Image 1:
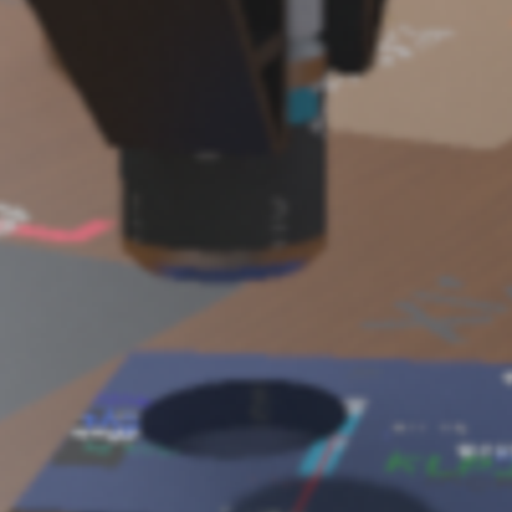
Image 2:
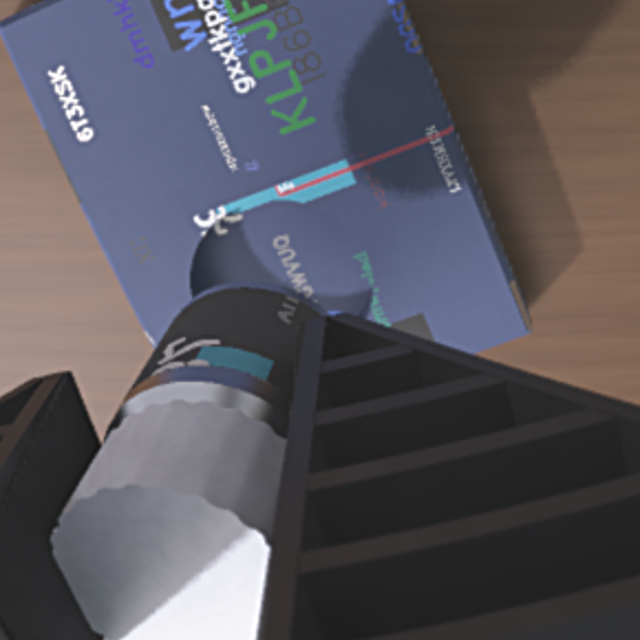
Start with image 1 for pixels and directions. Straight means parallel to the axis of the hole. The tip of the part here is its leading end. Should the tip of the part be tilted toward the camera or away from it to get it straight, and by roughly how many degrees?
Away from the camera, 6°

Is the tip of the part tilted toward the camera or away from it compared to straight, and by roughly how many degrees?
Toward the camera, 6°

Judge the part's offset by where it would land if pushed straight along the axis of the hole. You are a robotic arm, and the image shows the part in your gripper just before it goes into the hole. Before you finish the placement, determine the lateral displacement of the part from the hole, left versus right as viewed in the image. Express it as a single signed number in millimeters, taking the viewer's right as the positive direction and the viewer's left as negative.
-1.0 mm

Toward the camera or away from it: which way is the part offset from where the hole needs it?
Away

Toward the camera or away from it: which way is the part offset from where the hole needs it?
Away

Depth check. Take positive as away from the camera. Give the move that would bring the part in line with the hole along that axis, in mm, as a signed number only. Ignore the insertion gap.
-1.0
